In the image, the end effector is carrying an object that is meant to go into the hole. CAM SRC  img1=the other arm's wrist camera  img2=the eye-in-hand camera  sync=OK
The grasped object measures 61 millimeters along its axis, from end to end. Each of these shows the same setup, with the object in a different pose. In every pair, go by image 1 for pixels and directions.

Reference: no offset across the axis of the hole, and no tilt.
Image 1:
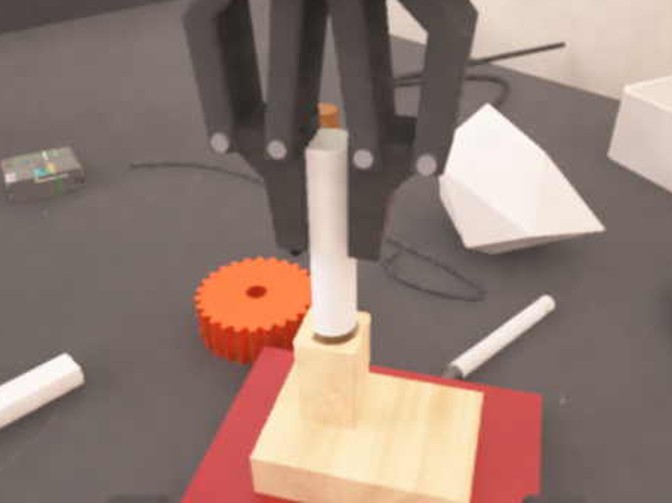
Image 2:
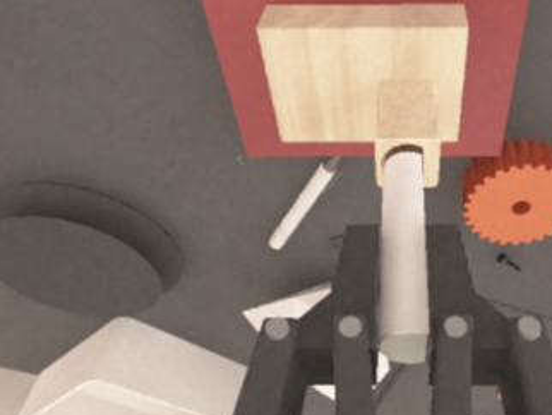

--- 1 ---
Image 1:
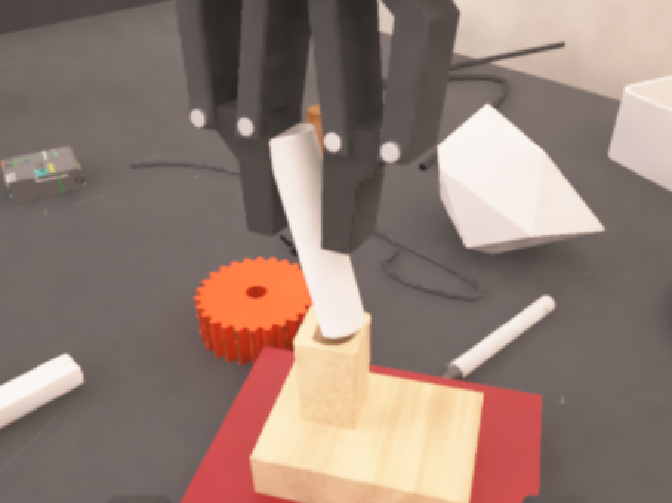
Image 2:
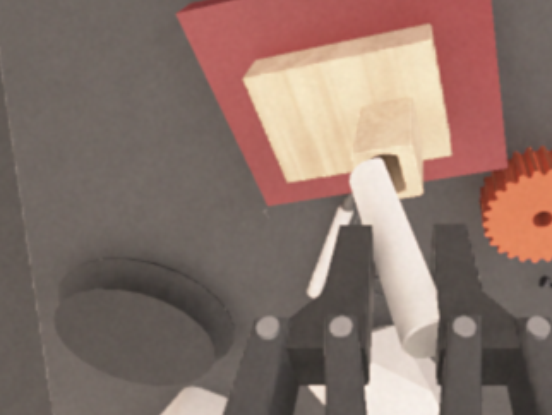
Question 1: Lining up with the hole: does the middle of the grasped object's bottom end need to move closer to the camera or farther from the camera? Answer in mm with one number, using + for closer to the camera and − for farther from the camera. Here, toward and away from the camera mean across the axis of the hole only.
-3.8
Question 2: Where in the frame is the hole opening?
[332, 327]
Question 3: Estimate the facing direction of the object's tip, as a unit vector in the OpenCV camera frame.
[0.24, 0.88, 0.41]
